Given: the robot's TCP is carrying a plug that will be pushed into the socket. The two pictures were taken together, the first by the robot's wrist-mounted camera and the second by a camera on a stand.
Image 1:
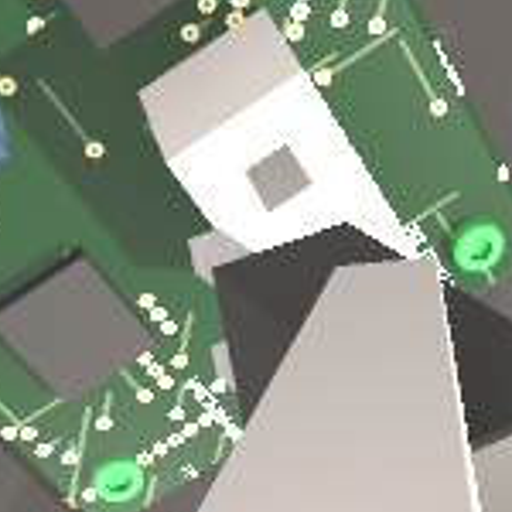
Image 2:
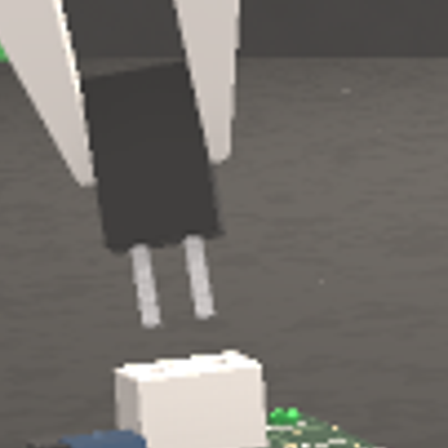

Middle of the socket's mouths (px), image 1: (306, 222)
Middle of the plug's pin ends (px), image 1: (219, 304)
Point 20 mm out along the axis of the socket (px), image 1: (384, 369)
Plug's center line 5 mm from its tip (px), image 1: (251, 330)
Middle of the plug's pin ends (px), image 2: (179, 321)
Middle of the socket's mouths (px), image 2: (187, 365)
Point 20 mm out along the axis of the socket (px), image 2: (176, 233)
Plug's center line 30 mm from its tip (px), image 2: (146, 122)
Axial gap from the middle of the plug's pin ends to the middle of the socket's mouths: 8.0 mm
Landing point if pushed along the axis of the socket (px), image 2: (183, 375)
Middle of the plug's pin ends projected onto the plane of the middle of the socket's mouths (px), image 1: (196, 247)
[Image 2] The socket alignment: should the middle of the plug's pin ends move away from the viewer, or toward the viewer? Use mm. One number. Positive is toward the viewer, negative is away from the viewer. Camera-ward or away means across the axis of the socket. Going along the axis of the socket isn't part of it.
-8.2
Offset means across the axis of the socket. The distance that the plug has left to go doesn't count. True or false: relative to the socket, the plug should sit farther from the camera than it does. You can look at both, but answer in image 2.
True
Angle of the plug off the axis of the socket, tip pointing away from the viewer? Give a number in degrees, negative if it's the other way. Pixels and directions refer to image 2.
-15.5
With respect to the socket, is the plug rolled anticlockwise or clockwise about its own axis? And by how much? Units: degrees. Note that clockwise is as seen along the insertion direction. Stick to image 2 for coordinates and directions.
Clockwise, 24.3°
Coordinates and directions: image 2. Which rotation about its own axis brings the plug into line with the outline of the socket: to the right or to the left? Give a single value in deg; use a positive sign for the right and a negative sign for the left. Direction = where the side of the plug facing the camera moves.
24.3
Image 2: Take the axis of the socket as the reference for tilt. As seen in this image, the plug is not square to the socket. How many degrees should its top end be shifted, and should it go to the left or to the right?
4.7 degrees, to the right
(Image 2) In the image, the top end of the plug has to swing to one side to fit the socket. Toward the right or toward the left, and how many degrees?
Toward the right, 4.7°
